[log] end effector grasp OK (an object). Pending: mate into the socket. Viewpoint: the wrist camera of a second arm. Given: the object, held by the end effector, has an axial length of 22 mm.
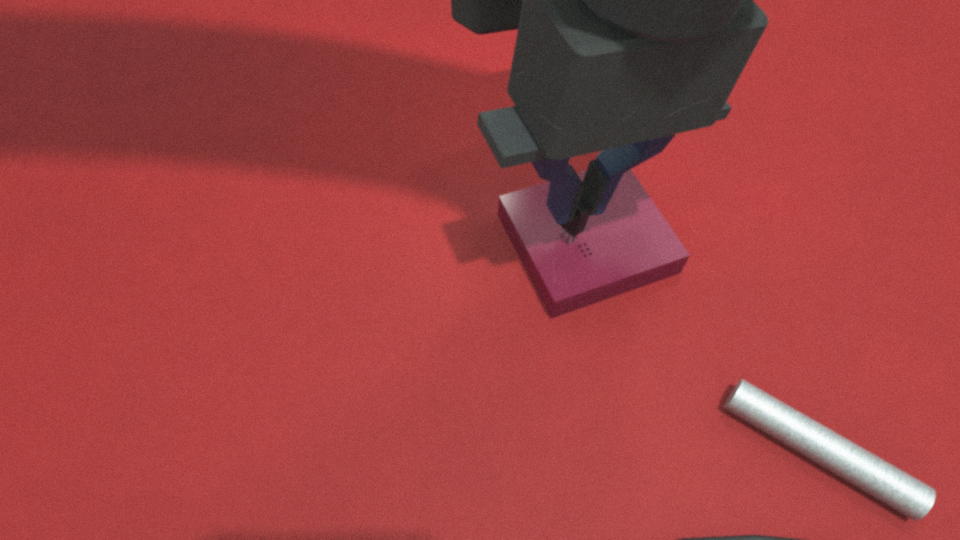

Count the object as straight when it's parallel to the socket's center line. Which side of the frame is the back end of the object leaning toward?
Right
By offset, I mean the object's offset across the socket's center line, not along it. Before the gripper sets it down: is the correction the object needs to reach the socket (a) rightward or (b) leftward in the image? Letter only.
a
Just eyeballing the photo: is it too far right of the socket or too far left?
It's too far left.
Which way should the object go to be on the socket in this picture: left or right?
right
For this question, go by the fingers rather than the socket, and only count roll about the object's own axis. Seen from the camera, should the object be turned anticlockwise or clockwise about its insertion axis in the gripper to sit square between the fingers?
Clockwise
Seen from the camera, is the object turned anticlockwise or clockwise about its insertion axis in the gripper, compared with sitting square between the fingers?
Anticlockwise
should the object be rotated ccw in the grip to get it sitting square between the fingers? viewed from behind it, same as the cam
no
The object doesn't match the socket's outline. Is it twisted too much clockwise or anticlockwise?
anticlockwise
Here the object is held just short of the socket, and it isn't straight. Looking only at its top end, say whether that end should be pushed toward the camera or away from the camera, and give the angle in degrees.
Toward the camera, 3.7°
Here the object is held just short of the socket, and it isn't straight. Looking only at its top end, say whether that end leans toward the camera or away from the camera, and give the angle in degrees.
Away from the camera, 3.7°
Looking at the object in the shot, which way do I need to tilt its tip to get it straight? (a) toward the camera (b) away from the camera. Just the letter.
b
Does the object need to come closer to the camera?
Yes.
